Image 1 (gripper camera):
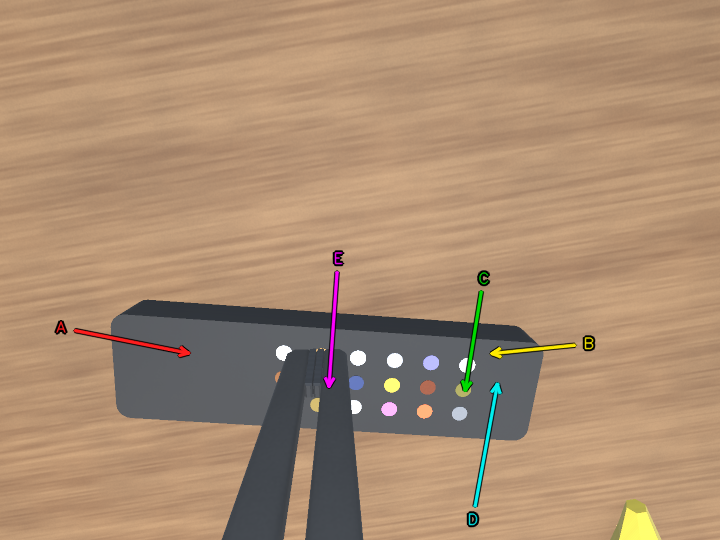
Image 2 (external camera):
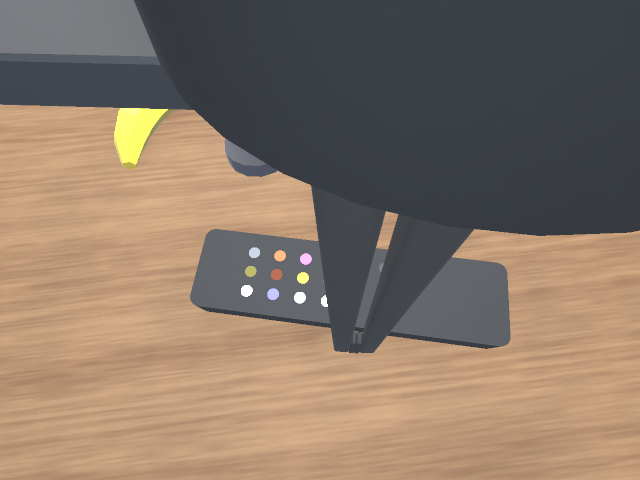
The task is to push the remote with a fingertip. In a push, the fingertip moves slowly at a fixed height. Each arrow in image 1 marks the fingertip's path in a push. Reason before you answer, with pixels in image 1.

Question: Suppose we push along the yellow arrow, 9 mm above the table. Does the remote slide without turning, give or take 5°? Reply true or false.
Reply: Center of mass: (329, 370)
Path: (574, 345) to (491, 353)
The line of the push goes through the center of mass.
That leaves almost no lever to turn it.
Answer: true
